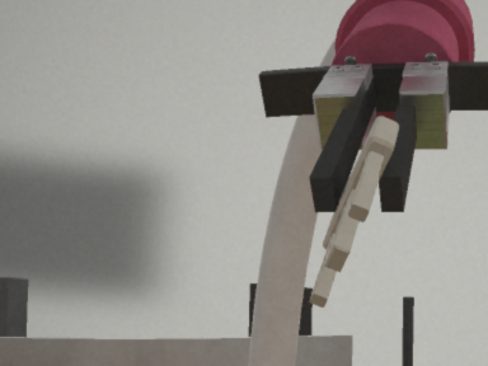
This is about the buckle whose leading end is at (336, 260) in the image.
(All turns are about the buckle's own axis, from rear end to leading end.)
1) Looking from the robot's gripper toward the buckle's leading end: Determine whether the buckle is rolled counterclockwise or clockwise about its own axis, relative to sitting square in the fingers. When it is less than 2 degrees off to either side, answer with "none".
Counterclockwise
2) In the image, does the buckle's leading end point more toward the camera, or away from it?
Toward
